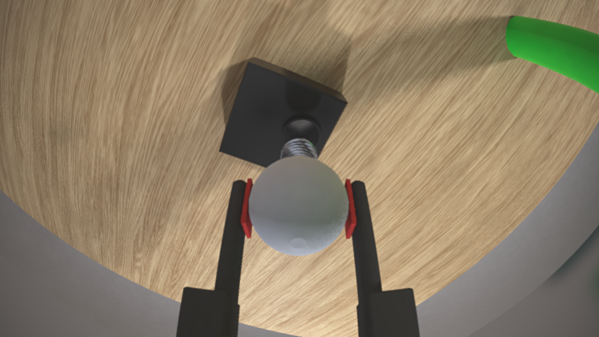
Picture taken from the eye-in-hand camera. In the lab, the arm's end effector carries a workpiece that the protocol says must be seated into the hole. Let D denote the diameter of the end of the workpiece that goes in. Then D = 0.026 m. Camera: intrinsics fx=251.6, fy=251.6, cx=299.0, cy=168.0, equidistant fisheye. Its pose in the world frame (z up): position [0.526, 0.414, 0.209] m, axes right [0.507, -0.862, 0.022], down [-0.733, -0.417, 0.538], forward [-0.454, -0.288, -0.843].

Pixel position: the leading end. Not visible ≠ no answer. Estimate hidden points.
(299, 153)

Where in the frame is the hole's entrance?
(301, 136)

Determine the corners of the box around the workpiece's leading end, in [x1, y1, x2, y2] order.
[282, 138, 315, 167]

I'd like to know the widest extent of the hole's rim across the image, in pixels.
35

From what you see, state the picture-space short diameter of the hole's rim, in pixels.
32

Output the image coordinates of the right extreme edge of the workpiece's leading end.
(315, 152)

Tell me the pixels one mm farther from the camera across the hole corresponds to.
1.2

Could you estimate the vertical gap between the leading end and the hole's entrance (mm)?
18.8

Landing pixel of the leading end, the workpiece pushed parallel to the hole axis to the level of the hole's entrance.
(298, 141)

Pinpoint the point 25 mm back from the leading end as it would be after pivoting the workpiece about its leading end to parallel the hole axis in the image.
(299, 172)

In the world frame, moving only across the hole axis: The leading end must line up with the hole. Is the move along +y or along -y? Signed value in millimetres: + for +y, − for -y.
0.4

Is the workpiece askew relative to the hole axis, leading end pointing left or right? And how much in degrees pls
1.4° right

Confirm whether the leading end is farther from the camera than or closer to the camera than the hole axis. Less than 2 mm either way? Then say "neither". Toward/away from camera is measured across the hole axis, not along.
farther

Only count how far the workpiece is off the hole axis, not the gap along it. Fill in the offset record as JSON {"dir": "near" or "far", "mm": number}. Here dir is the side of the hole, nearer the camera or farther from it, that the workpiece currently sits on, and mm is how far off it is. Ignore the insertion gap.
{"dir": "far", "mm": 4.7}

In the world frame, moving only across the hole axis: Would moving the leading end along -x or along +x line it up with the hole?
+x

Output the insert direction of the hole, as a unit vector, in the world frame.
[0.00, 0.00, -1.00]

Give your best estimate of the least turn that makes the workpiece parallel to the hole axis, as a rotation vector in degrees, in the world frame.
[1, 0, 0]

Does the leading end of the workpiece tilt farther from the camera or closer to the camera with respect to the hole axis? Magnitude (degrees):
0.3° farther
